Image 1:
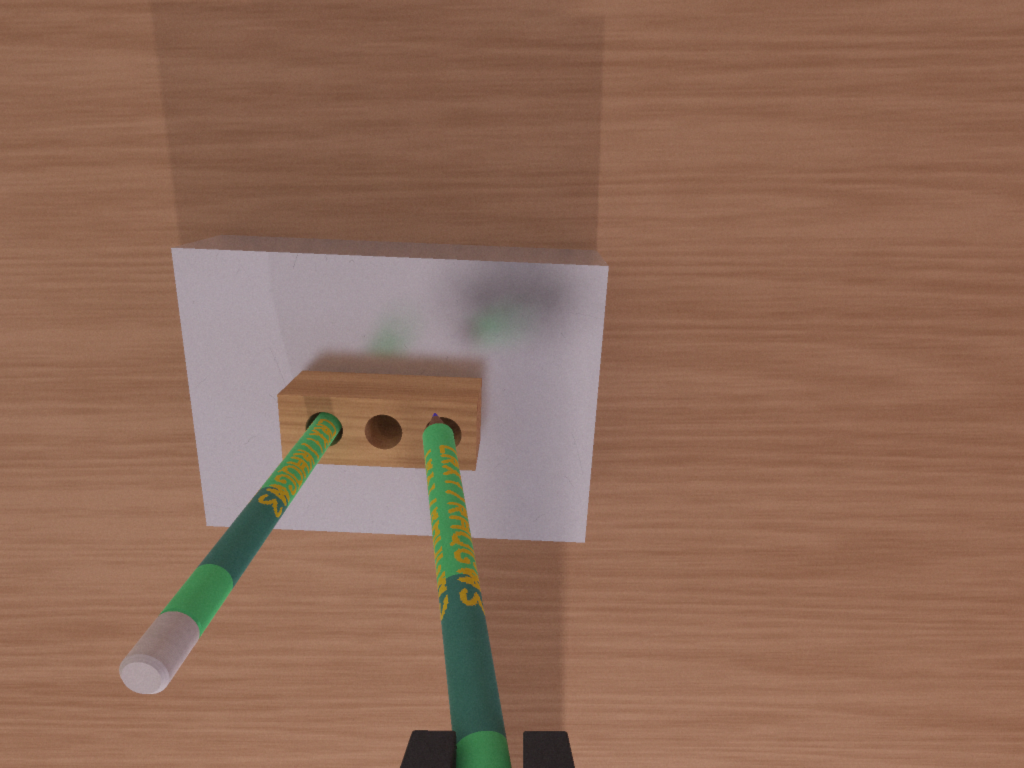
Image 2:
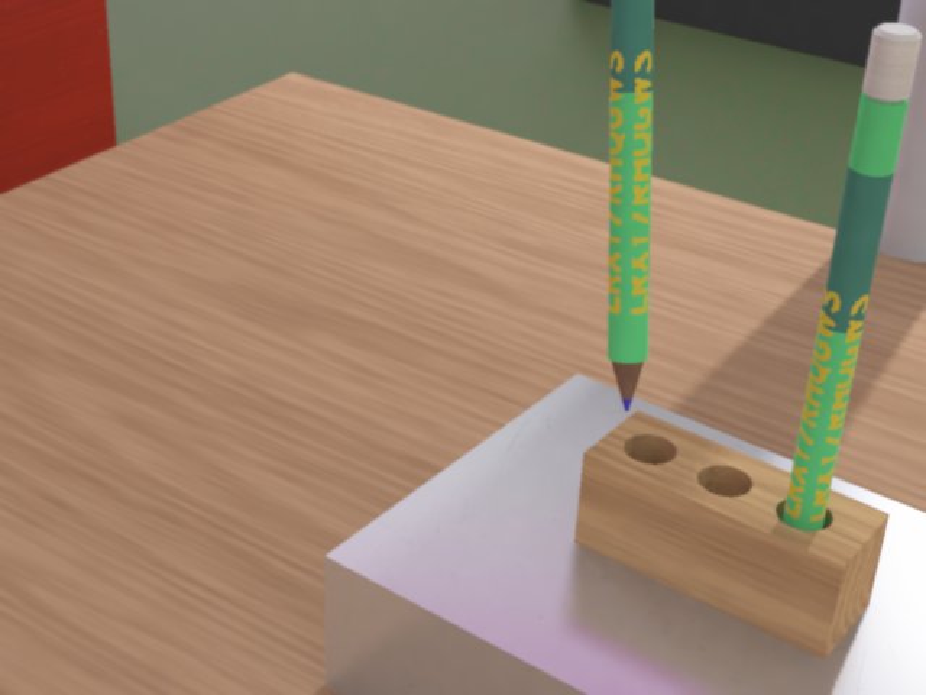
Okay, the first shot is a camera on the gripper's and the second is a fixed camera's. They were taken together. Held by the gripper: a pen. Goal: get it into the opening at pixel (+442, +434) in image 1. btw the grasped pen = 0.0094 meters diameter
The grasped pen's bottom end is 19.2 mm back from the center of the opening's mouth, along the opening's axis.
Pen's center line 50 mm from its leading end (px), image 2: [629, 202]
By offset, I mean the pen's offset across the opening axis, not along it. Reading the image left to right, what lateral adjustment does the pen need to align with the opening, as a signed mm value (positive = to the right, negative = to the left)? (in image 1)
+4.6 mm
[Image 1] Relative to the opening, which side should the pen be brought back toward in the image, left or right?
Right
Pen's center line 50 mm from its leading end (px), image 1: [448, 515]
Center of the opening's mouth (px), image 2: [650, 449]
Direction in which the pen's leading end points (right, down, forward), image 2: [0.02, 0.96, 0.27]
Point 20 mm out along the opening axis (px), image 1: [435, 458]
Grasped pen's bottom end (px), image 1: [435, 414]
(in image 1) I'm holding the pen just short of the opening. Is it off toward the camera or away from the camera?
It's off toward the camera.
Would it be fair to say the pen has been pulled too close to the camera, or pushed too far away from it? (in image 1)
pulled
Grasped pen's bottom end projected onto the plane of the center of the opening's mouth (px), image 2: [619, 476]
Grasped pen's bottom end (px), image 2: [626, 410]
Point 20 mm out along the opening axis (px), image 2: [658, 381]
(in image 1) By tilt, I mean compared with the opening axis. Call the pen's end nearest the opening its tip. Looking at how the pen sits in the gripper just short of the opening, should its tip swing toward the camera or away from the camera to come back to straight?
Its tip should swing 6.2° away from the camera.
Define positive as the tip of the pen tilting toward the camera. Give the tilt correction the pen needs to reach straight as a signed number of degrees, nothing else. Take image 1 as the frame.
-6.2
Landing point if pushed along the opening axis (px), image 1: [442, 393]
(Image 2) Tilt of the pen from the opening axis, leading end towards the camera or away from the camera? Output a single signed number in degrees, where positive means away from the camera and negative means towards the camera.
-13.8
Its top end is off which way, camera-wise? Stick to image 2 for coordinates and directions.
Away from the camera.
